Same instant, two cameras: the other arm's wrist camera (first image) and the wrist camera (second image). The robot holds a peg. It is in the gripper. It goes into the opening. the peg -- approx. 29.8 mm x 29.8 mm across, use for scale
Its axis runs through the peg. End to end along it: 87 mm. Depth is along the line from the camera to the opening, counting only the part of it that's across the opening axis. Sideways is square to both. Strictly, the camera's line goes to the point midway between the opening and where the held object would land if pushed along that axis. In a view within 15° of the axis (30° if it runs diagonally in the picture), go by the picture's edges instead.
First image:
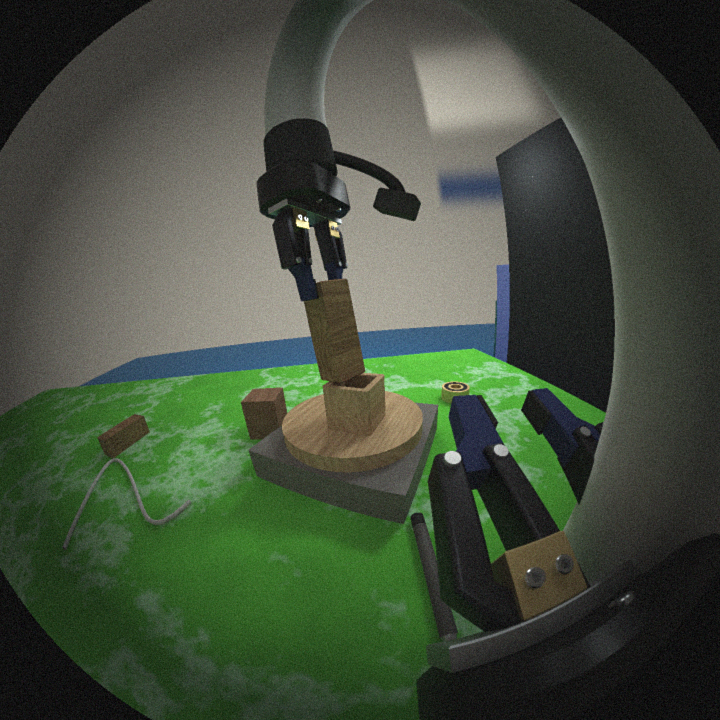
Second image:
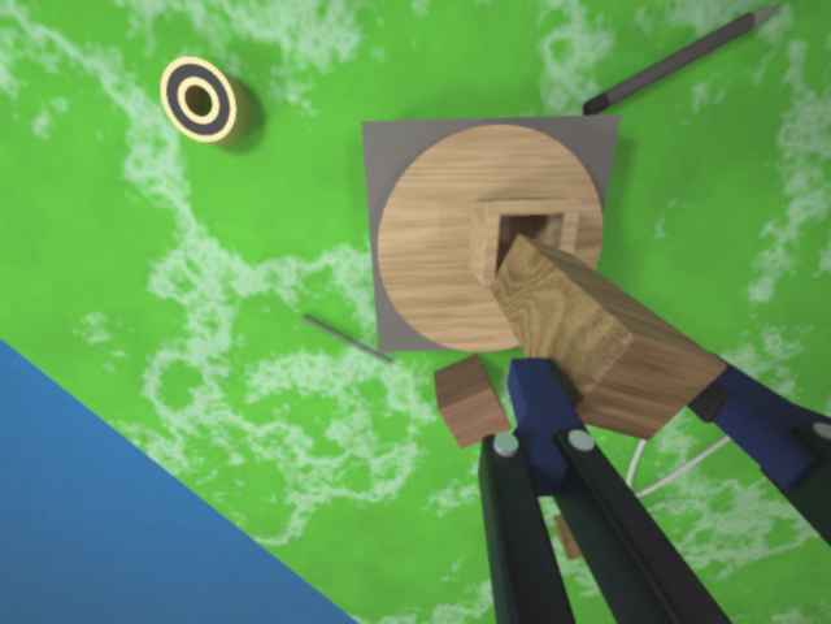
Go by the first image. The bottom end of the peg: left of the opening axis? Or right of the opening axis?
left
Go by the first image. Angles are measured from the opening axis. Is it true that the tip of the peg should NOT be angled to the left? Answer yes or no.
no
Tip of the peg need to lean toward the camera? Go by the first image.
No
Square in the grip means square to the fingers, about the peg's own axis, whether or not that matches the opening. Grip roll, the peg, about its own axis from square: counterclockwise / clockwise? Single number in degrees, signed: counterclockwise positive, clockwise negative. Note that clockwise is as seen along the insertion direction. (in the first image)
-21
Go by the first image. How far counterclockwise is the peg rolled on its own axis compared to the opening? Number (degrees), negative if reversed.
-21
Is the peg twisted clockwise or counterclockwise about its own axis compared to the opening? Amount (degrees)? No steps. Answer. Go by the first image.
clockwise, 21°
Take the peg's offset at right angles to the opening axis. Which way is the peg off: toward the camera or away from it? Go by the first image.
Away from the camera, 5.4 mm.
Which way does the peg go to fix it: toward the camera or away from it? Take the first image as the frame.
Toward the camera, 5.4 mm.
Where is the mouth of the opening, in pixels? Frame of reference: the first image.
(354, 380)
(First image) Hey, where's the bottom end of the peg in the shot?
(343, 376)
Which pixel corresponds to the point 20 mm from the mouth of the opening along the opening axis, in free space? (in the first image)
(352, 359)
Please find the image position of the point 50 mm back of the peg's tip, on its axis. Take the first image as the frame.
(332, 323)
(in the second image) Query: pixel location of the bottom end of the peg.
(529, 270)
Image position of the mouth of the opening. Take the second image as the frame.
(529, 247)
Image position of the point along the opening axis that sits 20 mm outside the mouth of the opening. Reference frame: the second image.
(546, 255)
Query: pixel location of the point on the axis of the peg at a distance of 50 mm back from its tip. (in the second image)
(575, 322)
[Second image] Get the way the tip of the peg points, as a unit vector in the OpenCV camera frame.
[-0.02, -0.49, 0.87]
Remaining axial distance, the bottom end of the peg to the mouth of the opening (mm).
2.6 mm
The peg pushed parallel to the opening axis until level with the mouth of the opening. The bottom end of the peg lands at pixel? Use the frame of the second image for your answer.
(527, 269)
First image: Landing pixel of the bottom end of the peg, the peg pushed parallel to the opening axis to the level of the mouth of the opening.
(343, 379)
